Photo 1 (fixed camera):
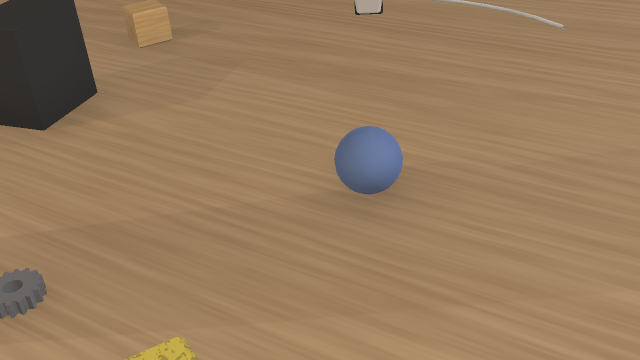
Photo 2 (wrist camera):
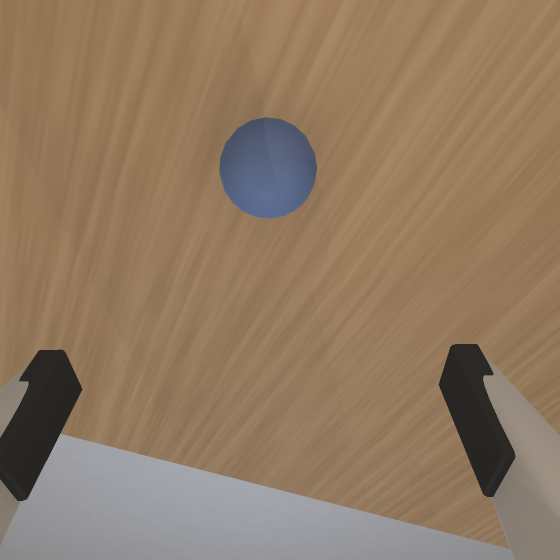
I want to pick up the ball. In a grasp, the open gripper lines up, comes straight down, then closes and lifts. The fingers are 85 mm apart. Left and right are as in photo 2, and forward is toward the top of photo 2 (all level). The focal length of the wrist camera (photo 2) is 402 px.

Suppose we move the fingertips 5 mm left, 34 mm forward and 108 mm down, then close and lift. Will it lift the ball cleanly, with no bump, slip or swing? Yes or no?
No

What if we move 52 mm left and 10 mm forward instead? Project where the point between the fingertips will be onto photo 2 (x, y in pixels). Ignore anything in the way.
[18, 334]

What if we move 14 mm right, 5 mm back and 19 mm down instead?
[314, 327]

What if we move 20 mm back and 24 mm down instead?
[263, 352]

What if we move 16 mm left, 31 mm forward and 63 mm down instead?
[214, 146]

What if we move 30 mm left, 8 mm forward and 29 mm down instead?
[154, 269]

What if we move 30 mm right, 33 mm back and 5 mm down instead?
[365, 434]

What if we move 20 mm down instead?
[261, 311]
